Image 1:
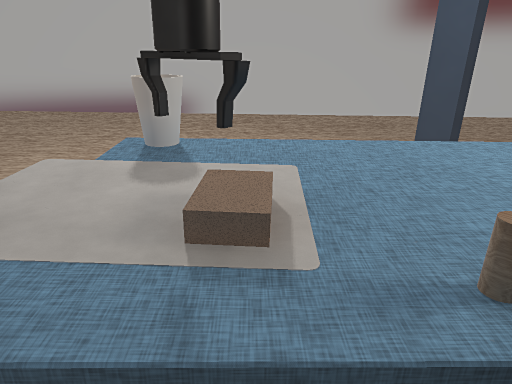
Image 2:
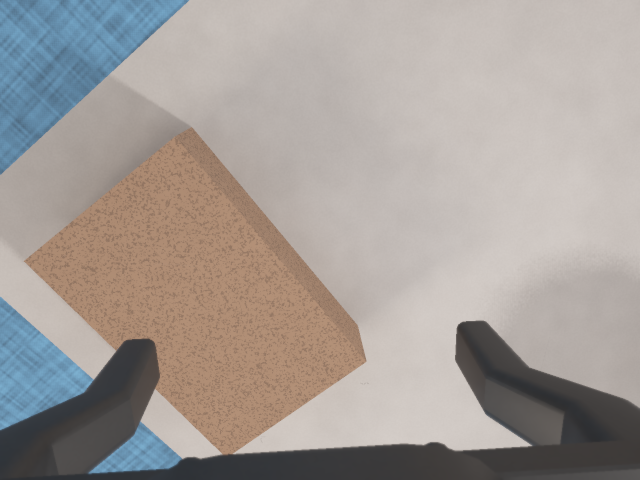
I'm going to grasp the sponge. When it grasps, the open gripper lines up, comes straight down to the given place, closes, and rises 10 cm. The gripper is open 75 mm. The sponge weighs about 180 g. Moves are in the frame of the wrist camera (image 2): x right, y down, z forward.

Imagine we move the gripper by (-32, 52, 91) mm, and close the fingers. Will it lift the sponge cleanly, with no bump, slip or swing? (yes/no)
no

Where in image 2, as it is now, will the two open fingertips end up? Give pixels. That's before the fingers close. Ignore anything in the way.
(147, 435) and (324, 425)

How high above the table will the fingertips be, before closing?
18 mm
